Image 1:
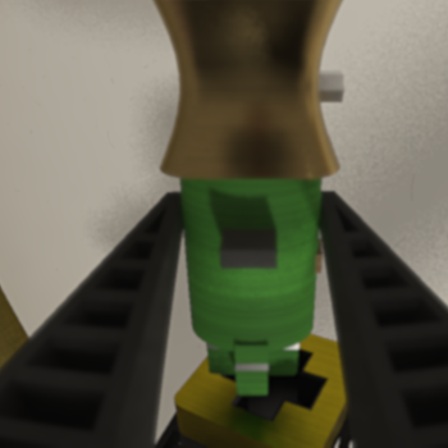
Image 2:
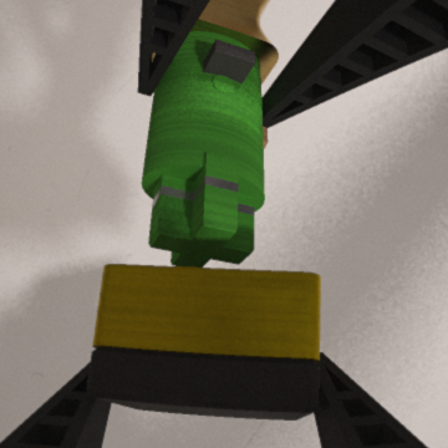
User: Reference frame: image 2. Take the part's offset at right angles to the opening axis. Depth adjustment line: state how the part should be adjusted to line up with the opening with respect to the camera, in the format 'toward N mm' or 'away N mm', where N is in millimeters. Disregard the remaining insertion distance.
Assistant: away 4.6 mm

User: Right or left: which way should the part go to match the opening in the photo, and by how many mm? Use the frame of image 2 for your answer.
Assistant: Right, 4.2 mm

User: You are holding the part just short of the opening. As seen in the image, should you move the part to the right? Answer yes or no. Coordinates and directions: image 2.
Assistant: Yes

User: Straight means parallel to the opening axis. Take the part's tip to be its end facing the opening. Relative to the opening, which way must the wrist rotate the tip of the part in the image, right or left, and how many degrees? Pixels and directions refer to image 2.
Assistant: Left, 2 degrees

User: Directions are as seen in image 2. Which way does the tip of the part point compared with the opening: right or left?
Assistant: Right

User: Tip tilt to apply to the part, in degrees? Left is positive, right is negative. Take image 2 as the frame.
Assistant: +2°

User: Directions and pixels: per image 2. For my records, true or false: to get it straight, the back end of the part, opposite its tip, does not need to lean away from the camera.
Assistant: True
